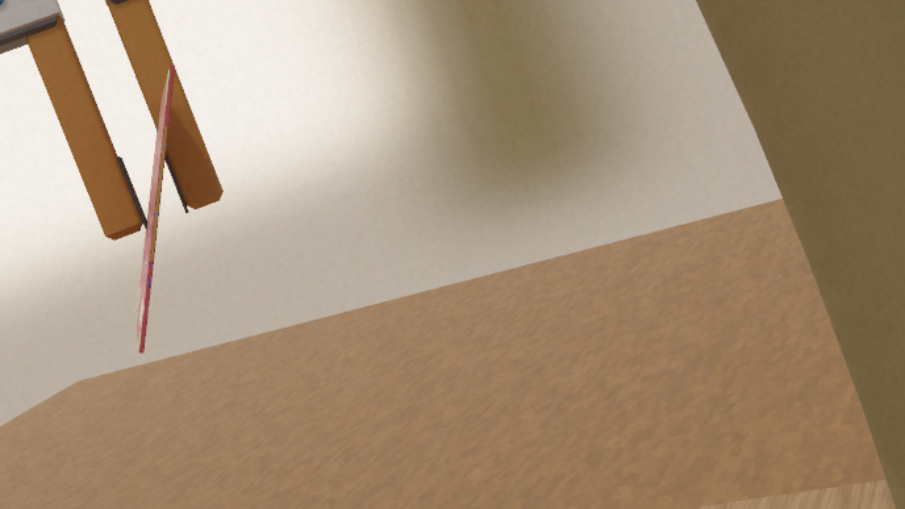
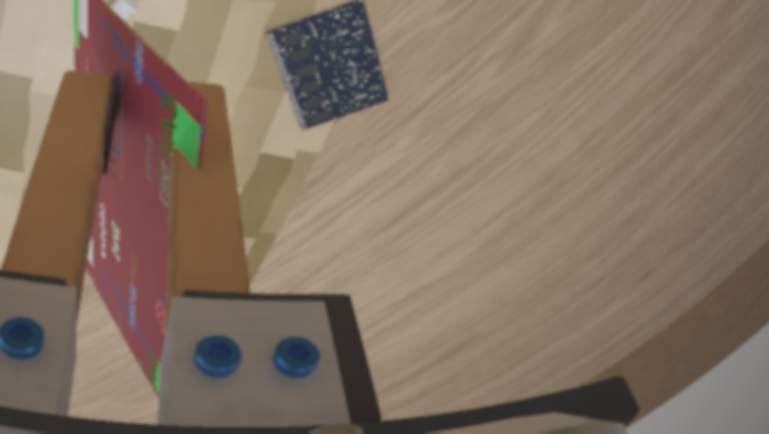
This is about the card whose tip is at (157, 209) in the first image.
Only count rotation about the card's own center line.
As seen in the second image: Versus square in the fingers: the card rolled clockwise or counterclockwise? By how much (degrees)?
counterclockwise, 28 deg
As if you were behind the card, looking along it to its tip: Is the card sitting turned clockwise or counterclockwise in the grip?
counterclockwise
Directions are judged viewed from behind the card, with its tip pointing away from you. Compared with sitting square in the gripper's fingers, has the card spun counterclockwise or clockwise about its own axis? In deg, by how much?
counterclockwise, 28 deg
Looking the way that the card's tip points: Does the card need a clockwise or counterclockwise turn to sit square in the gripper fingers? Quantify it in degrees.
clockwise, 28 deg
